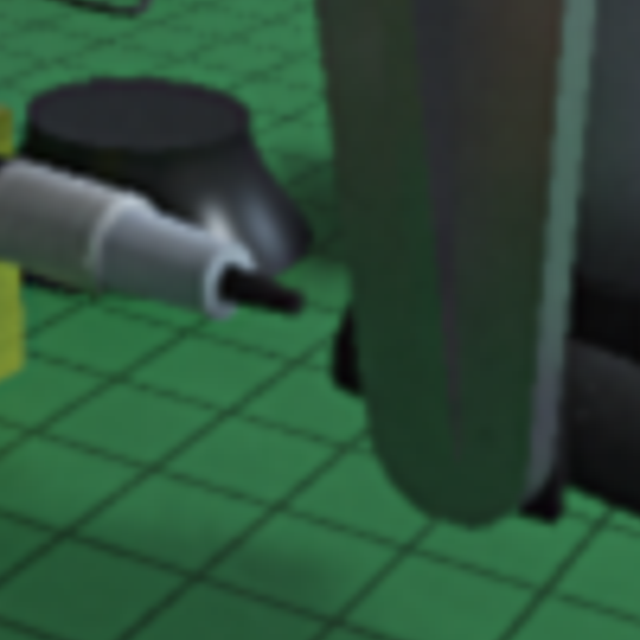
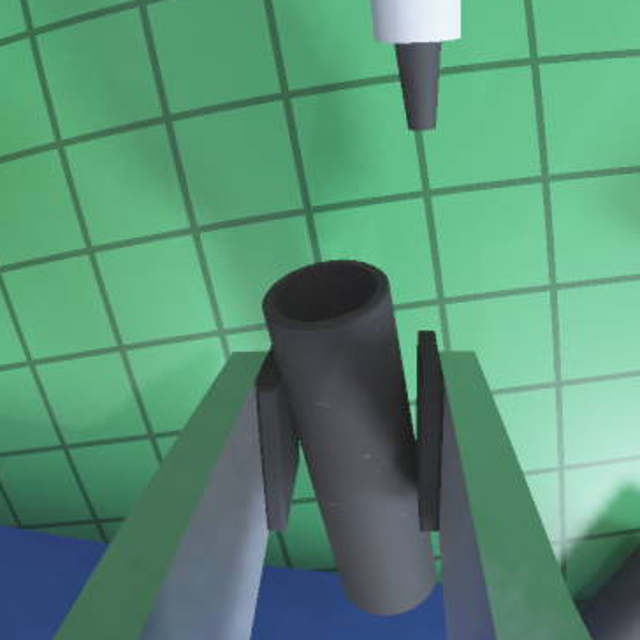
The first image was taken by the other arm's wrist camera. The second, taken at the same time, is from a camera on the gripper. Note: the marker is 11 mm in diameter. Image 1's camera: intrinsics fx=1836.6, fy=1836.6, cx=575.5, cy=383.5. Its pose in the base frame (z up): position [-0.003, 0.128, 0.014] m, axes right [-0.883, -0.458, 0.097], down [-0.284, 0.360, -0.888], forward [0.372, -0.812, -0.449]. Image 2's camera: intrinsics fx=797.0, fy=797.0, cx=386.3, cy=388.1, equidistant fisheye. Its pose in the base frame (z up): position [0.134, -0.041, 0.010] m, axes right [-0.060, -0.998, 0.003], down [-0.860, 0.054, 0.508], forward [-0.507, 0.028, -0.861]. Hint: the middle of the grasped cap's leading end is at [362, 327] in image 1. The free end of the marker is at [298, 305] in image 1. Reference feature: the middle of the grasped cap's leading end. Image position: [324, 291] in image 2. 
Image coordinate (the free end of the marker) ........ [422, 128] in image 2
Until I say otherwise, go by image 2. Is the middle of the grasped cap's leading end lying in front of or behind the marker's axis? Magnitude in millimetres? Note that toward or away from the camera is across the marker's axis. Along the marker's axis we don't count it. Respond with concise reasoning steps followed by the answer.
Image 2: leading end at [324, 291], marker at [422, 128]
Image 1: leading end at [362, 327], marker at [298, 305]
Let g be the gap along the axis, d the offset away from image 2's camera, and s the offset to the right in image 2
s ≈ -12.7 mm
In image 2 it looks 18.4 mm out along the axis: 0.98 g - 0.21 d - 0.01 s = 18.4
In image 1 it looks 0.1 mm across the axis (down is positive): 0.89 d - 0.46 s = 0.1
Solving: g = 17.3 mm, d = -6.5 mm
Final answer: 6.5 mm in front
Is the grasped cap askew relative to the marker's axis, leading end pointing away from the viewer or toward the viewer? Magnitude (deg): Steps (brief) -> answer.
Leading end at [324, 291]
50 mm back along its center line: [385, 561]
If it were straight, that would be at [358, 596]
The difference has a component of 30.0 px away from the viewer
At about 4.46 px/mm, that's 30.0 / 4.46 = 6.7 mm
Its back end leans asin(6.7 / 50) = 8° that way, so its leading end points toward the viewer
Final answer: 8° toward
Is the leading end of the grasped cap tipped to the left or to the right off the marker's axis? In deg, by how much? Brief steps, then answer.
Leading end at [324, 291]
50 mm back along its center line: [385, 561]
If it were straight, that would be at [358, 596]
The difference has a component of 28.6 px to the right
At about 6.46 px/mm, that's 28.6 / 6.46 = 4.4 mm
Its back end leans asin(4.4 / 50) = 5° that way, so its leading end points to the left
Final answer: 5° left
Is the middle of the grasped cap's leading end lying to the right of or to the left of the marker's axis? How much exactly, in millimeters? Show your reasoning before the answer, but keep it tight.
Leading end at [324, 291], marker at [422, 128]
Gap along the axis ≈ 17.3 mm
Pushed straight on, it lands at [310, 148]
Its miss has a component of 112.7 px to the left
Scale that way ≈ 8.87 px/mm
Offset = 112.7 / 8.87 = 12.7 mm
Final answer: 12.7 mm left
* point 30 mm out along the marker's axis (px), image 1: [509, 373]
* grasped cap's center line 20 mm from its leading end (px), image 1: [520, 393]
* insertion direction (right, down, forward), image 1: [-0.88, -0.28, 0.37]
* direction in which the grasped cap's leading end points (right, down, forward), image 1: [-0.90, -0.37, 0.24]
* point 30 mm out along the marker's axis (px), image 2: [431, 353]
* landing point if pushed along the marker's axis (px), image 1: [237, 286]
